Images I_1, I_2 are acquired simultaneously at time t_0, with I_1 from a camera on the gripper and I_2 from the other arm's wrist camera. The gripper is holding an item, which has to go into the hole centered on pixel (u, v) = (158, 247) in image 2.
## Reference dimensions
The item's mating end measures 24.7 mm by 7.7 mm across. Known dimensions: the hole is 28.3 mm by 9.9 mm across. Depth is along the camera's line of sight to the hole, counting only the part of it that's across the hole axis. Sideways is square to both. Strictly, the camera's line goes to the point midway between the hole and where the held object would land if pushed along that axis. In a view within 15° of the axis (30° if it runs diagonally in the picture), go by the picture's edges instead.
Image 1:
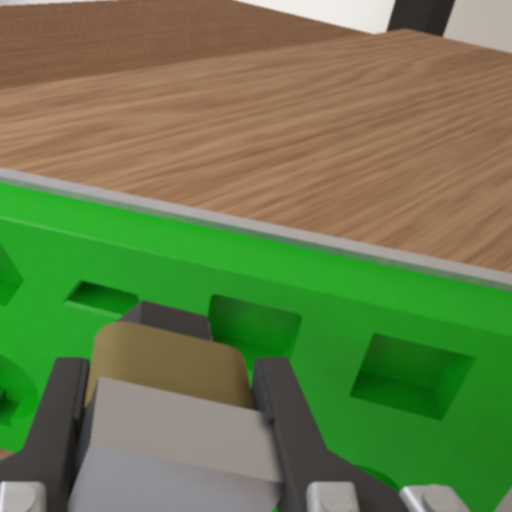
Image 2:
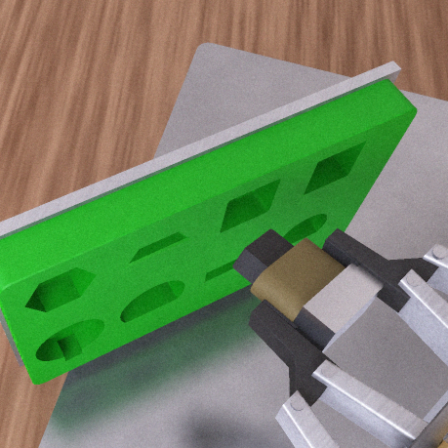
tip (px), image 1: (169, 319)
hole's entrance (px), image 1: (107, 301)
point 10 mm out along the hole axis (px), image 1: (95, 322)
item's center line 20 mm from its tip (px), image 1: (171, 384)
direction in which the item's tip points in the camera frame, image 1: [0.00, -0.48, 0.88]
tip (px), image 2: (254, 244)
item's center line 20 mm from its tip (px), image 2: (296, 278)
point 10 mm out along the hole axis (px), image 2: (170, 266)
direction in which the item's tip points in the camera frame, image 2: [-0.68, -0.62, 0.38]
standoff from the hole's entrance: 26.2 mm
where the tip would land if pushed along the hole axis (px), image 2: (218, 192)
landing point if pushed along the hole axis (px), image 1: (194, 258)
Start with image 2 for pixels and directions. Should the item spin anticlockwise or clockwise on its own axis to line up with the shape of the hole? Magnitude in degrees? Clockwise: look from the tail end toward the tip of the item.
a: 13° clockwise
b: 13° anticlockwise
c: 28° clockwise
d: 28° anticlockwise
b
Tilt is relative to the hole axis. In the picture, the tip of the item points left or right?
left
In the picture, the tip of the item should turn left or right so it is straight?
right
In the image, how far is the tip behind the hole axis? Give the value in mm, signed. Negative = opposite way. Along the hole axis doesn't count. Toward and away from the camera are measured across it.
-12.9
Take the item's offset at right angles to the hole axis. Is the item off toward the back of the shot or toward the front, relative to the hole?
Toward the front
